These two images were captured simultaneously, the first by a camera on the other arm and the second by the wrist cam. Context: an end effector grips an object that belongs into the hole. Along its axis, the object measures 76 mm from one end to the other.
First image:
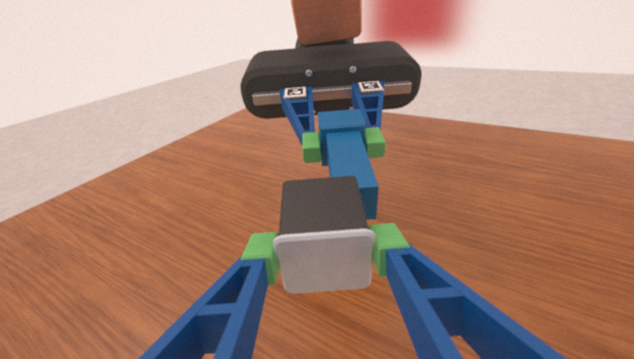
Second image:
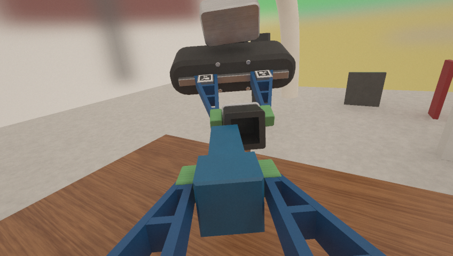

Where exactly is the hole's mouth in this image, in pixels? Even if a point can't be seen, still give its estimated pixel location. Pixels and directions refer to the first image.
(321, 204)
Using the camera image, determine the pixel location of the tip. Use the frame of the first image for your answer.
(356, 205)
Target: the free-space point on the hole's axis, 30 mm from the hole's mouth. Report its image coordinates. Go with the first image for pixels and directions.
(318, 163)
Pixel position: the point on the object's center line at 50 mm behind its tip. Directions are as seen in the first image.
(343, 148)
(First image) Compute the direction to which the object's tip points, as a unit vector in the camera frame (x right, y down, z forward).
[0.04, 0.58, -0.81]
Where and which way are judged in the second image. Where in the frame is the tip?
(225, 137)
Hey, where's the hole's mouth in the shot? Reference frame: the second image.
(245, 131)
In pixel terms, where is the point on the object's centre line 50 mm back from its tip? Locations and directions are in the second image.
(228, 174)
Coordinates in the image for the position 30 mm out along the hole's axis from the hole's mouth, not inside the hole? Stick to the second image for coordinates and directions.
(251, 145)
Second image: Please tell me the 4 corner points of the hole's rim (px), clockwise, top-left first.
(230, 119), (258, 116), (259, 143), (232, 145)
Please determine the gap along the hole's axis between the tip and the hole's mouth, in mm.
1 mm
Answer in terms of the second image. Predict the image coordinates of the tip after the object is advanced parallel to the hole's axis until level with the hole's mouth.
(225, 137)
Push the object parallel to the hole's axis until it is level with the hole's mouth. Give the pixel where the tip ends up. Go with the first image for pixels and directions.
(356, 206)
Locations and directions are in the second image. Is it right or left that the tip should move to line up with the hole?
right
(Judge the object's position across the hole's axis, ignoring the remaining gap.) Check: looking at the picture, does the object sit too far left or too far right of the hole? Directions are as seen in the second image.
Too far left
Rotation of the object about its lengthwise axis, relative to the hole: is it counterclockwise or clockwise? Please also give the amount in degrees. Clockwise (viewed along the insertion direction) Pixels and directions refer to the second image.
0.0°
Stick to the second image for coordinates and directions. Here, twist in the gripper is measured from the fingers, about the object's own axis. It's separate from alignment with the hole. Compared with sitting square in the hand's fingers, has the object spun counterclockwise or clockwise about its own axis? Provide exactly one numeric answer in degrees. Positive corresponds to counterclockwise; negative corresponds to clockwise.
0.0
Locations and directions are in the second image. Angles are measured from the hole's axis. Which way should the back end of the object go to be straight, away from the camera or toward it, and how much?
Toward the camera, 3.5 degrees.
